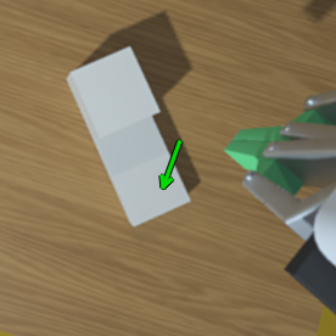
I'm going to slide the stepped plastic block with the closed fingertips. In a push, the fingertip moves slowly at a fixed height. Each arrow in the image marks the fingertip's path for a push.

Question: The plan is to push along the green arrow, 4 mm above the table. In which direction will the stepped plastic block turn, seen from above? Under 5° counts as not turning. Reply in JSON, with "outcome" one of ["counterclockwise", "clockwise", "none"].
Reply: {"outcome": "clockwise"}

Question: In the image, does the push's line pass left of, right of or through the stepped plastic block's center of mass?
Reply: Right of it

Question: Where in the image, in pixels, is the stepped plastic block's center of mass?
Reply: (120, 119)

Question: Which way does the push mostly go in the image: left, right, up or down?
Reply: down
